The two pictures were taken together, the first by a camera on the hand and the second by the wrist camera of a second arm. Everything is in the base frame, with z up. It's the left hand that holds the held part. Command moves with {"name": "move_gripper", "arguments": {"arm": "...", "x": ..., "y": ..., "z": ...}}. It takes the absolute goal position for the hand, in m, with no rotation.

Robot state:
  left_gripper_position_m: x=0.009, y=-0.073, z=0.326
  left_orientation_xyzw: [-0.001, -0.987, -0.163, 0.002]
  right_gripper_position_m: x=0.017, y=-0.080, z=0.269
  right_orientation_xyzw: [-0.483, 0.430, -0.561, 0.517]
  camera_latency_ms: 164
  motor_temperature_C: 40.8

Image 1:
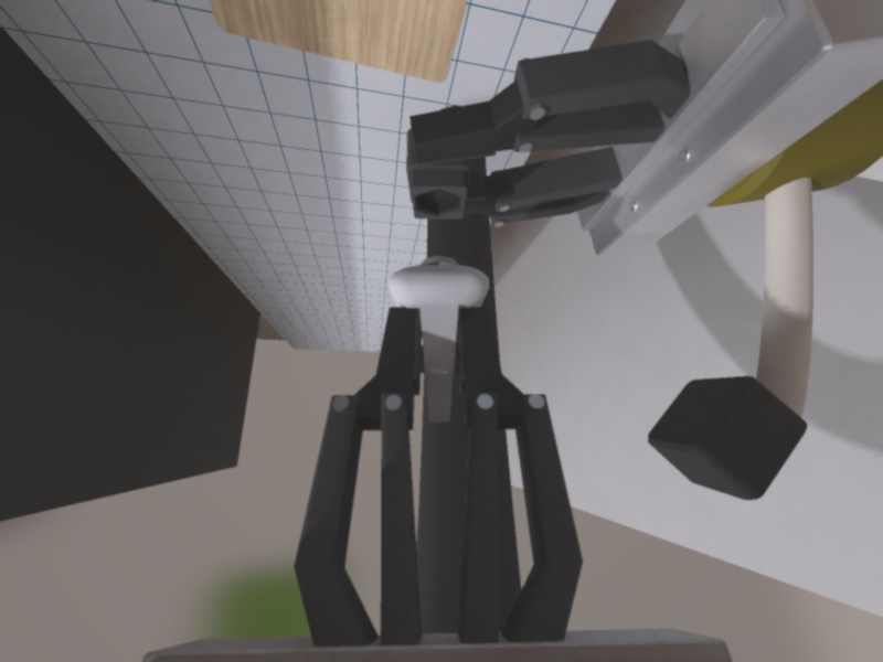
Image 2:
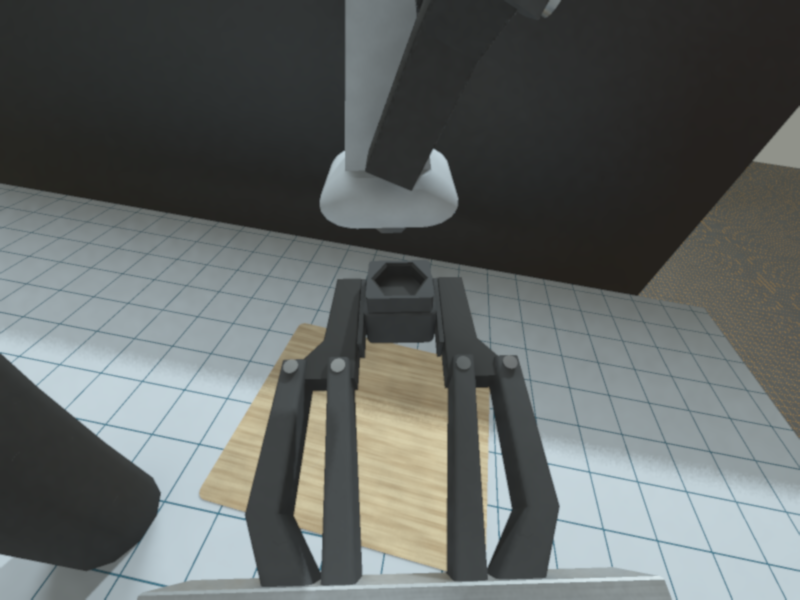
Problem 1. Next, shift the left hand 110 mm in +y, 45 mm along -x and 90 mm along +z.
{"name": "move_gripper", "arguments": {"arm": "left", "x": -0.036, "y": 0.037, "z": 0.416}}
